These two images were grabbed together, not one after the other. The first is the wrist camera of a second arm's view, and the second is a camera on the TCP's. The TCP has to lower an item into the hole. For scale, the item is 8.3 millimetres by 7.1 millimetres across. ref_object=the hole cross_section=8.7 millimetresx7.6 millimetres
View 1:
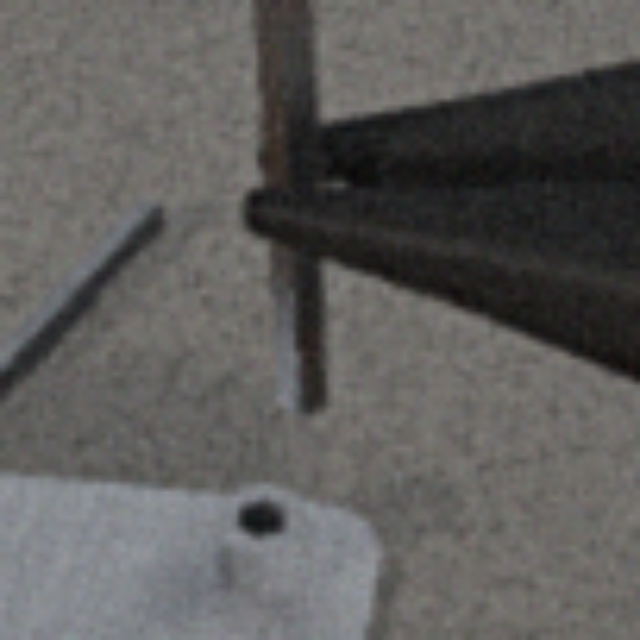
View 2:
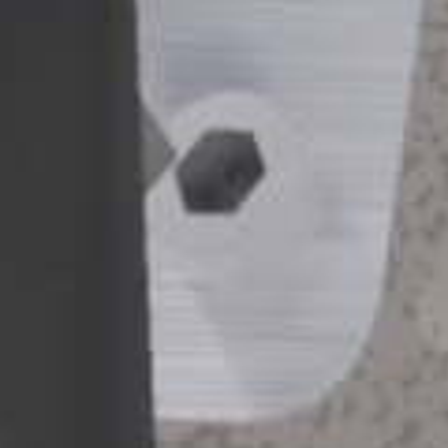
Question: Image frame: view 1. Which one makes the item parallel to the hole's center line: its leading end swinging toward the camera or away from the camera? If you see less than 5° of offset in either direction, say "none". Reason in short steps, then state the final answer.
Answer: Leading end at [304, 399]
50 mm back along its center line: [290, 118]
If it were straight, that would be at [288, 126]
The difference has a component of 8.3 px away from the camera
At about 4.53 px/mm, that's 8.3 / 4.53 = 1.8 mm
Its back end leans asin(1.8 / 50) = 2° that way, so its leading end points toward the camera
Answer: none
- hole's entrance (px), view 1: [261, 518]
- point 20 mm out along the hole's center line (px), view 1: [254, 428]
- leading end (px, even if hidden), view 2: [122, 156]
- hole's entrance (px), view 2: [219, 170]
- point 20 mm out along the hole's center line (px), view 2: [157, 84]
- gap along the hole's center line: 25.6 mm
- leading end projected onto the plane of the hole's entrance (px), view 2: [213, 259]
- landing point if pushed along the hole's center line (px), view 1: [310, 517]
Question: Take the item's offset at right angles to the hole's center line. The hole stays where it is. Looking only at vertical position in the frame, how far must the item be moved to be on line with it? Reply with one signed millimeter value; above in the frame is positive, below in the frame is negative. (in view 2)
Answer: +7.5 mm
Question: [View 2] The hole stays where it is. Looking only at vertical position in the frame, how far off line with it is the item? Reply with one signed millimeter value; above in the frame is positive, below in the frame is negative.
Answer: -7.5 mm
